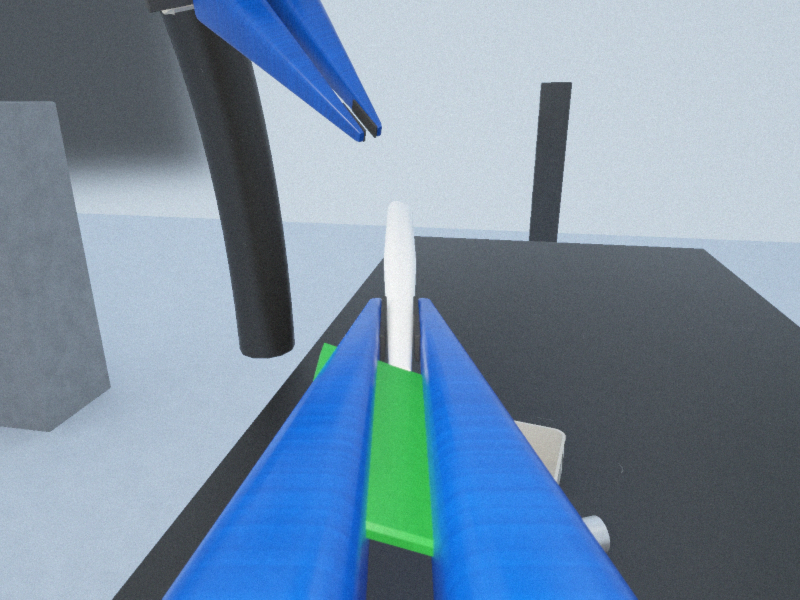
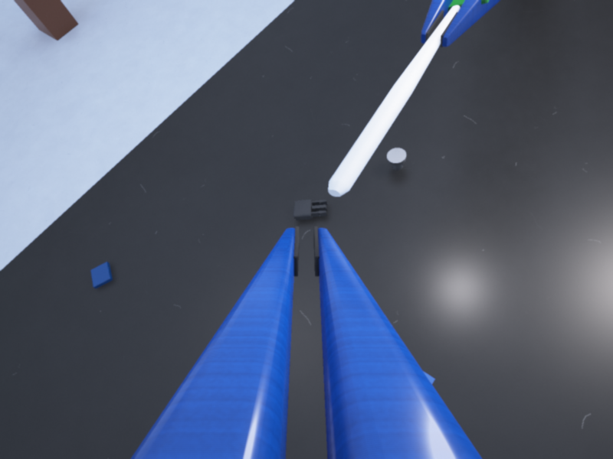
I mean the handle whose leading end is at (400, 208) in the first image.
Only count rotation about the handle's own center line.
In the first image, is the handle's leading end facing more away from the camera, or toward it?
away
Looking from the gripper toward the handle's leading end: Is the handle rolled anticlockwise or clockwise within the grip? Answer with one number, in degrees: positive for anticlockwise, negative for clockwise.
-21
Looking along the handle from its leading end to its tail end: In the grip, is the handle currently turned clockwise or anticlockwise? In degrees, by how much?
anticlockwise, 21 degrees
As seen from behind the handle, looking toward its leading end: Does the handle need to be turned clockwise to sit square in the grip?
no
